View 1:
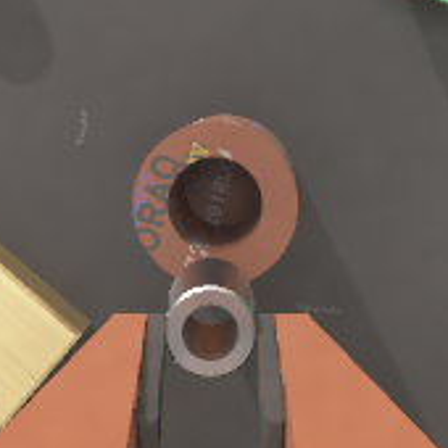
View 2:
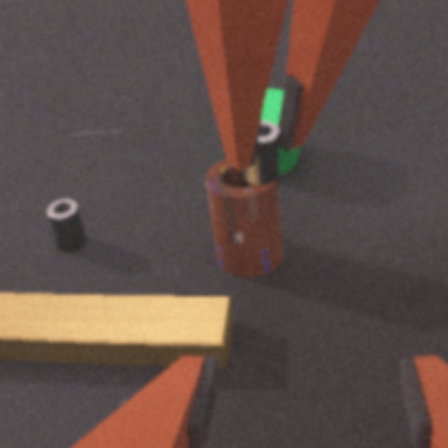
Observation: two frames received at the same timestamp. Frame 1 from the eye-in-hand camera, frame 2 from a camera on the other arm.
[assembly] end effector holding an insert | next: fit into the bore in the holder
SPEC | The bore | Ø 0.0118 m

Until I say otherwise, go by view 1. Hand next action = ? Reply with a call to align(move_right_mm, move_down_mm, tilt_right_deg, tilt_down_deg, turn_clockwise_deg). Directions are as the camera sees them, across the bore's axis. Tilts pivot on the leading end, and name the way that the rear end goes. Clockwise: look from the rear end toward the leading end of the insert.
align(0.1, -10.5, -3, -4, 0)
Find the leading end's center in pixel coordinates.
(211, 299)
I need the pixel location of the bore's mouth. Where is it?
(214, 204)
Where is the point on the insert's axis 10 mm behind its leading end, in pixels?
(210, 322)
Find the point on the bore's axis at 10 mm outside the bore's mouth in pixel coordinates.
(210, 213)
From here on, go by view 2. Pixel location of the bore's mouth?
(241, 176)
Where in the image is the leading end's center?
(261, 173)
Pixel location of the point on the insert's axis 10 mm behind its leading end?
(261, 143)
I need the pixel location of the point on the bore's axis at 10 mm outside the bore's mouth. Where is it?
(238, 146)
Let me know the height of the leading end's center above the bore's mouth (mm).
6.4 mm
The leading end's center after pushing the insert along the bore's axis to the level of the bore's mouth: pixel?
(262, 192)
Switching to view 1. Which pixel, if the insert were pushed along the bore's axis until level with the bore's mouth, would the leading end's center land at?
(214, 290)
